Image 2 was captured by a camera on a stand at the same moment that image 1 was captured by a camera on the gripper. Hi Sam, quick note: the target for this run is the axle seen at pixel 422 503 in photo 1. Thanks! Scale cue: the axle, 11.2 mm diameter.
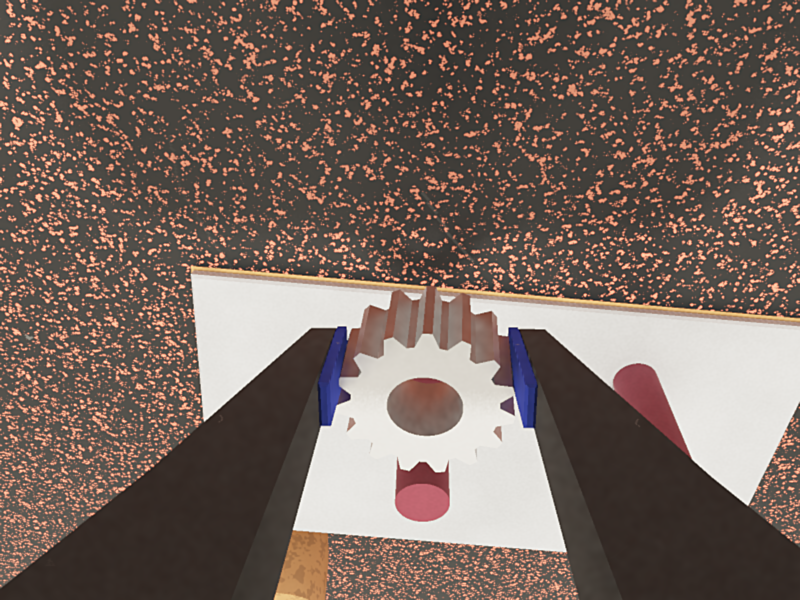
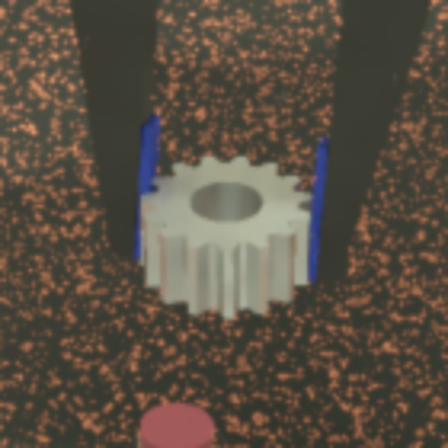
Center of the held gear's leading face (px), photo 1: (428, 356)
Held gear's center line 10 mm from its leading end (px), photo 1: (425, 394)
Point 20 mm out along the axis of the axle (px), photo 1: (421, 590)
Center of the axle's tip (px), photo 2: (177, 426)
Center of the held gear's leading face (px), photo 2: (227, 267)
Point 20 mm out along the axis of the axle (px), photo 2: (179, 323)
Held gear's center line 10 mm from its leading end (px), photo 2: (226, 218)
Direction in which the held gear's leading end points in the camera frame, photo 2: [-0.05, 0.79, 0.61]
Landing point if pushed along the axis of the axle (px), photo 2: (226, 279)
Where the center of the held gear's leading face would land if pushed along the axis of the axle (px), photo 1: (428, 347)
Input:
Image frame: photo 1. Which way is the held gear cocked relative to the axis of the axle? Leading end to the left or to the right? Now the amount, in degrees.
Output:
3° right
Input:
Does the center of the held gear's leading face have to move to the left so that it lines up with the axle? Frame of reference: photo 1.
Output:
Yes
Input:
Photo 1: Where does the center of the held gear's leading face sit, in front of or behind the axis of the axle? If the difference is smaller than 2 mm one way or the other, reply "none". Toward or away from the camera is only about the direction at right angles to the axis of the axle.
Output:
In front
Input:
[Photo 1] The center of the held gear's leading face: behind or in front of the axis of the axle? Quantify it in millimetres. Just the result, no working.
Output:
39.0 mm in front
